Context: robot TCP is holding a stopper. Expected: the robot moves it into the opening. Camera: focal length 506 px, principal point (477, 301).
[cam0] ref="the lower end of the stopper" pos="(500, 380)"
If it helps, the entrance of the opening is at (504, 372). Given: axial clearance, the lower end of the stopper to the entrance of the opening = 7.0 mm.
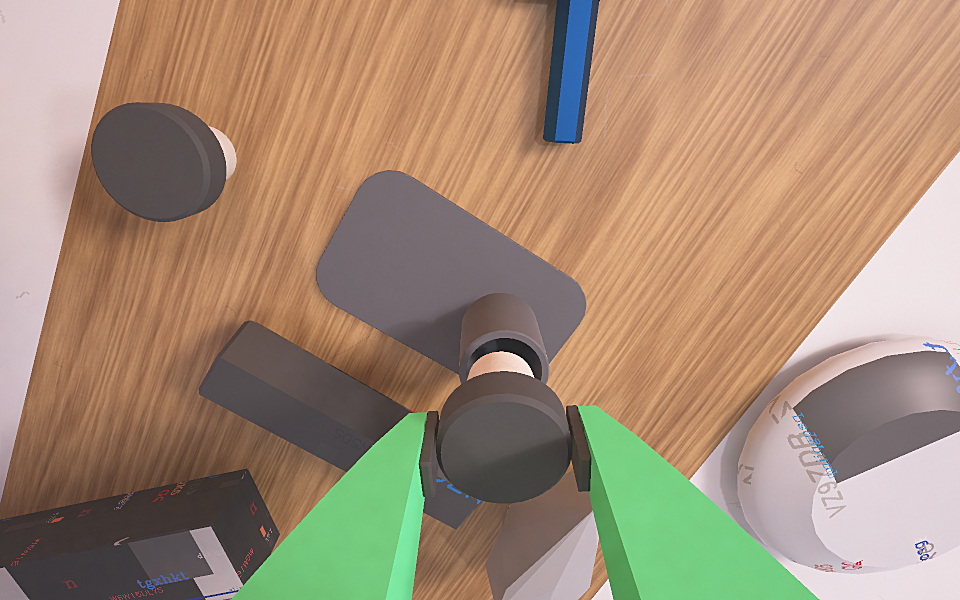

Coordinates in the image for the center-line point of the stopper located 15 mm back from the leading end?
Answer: (502, 419)

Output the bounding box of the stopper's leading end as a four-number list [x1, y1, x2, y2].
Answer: [468, 351, 533, 407]

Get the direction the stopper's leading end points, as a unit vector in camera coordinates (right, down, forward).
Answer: [0.02, -0.39, 0.92]

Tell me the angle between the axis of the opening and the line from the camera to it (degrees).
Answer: 29

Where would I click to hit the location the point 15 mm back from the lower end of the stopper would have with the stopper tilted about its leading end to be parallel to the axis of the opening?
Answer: (503, 416)

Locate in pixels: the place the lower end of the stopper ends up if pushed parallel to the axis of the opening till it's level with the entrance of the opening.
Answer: (499, 365)

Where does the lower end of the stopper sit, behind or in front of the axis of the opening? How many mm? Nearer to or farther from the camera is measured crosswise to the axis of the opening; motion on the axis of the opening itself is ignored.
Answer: 1.9 mm in front

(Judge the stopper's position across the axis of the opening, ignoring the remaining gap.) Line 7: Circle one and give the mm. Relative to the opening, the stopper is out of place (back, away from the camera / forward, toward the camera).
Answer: Forward, toward the camera, 1.9 mm

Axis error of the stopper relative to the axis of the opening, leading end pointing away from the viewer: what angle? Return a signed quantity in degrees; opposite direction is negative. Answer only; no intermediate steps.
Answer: -2

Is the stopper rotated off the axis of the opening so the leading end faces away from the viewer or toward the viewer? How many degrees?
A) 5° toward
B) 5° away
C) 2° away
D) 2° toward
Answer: D

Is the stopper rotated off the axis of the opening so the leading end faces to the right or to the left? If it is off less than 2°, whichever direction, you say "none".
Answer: none
